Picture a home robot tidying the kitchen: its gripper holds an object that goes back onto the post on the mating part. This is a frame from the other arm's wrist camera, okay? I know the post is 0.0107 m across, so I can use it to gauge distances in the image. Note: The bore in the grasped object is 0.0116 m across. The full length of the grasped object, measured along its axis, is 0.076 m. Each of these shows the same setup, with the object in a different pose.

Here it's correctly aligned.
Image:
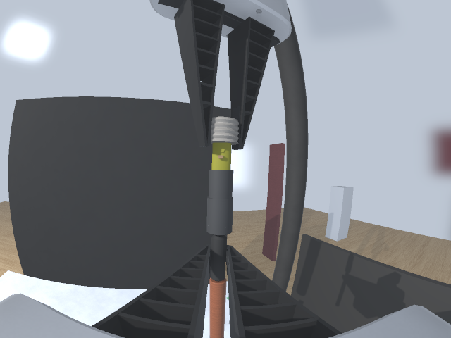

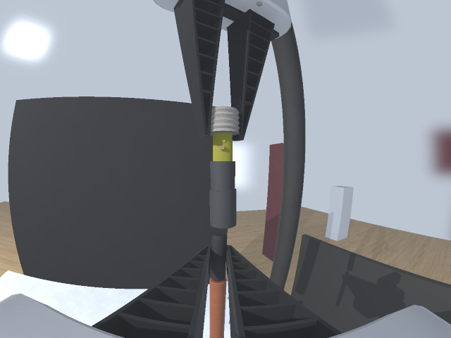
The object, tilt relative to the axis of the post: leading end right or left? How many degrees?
2 deg right

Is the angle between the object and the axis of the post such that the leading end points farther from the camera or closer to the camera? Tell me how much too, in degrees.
2 deg farther
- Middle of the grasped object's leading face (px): (223, 224)
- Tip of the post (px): (219, 234)
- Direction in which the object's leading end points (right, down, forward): [0.01, 1.00, 0.03]

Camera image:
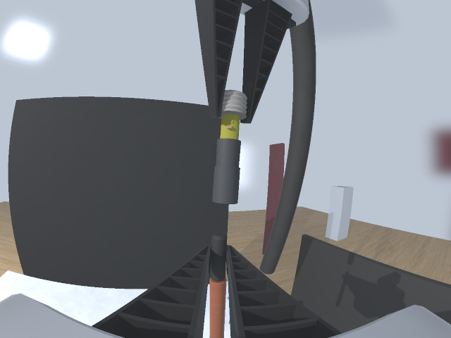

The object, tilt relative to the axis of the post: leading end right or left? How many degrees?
2 deg left

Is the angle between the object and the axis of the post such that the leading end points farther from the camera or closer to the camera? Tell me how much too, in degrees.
2 deg closer
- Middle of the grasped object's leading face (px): (224, 202)
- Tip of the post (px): (219, 234)
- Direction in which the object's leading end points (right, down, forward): [-0.07, 1.00, -0.03]

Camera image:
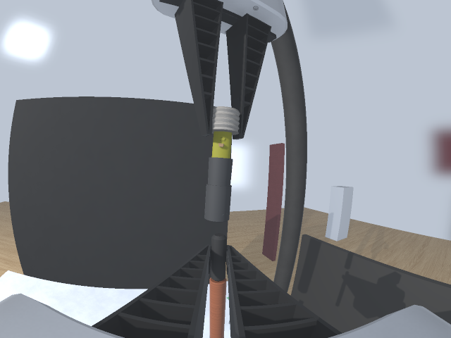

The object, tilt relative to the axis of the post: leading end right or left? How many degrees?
2 deg left

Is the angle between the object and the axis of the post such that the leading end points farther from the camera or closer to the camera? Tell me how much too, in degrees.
0 deg
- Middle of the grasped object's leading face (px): (216, 218)
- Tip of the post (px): (219, 234)
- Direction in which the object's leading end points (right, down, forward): [-0.07, 1.00, 0.01]

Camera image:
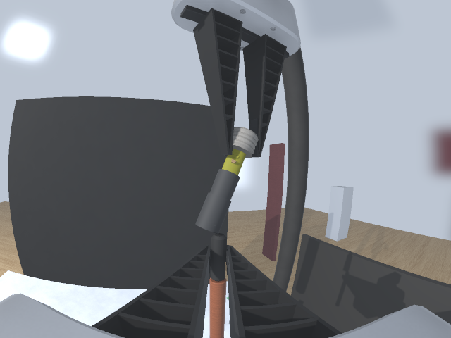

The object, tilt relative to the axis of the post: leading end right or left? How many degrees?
21 deg left

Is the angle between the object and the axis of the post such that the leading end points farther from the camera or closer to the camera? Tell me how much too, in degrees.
13 deg closer
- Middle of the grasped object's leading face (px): (206, 228)
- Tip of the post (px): (219, 234)
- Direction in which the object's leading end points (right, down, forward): [-0.37, 0.90, -0.22]

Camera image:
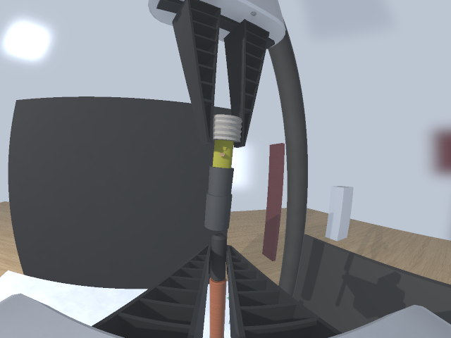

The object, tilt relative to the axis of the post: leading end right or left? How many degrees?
3 deg left

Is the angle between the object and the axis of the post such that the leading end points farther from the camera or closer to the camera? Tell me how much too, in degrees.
5 deg farther
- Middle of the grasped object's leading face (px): (216, 226)
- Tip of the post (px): (219, 234)
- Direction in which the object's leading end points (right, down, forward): [-0.09, 0.99, 0.09]

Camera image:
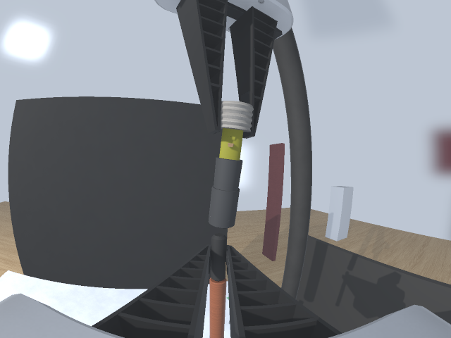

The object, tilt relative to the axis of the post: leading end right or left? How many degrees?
5 deg left

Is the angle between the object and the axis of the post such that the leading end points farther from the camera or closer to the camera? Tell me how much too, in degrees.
8 deg farther
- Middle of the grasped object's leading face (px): (221, 222)
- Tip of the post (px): (219, 234)
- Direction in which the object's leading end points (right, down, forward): [-0.12, 0.98, 0.14]

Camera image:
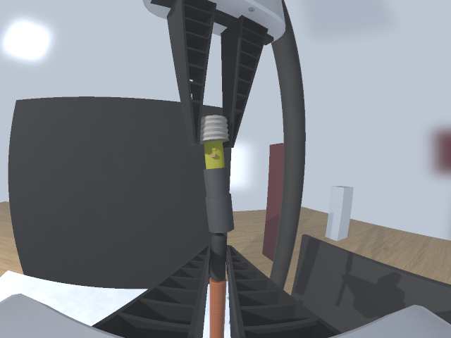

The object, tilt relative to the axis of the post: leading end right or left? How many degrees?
7 deg right

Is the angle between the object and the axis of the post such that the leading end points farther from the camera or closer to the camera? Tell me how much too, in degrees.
0 deg
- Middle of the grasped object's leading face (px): (221, 229)
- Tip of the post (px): (219, 234)
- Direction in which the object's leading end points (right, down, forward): [0.10, 1.00, 0.00]
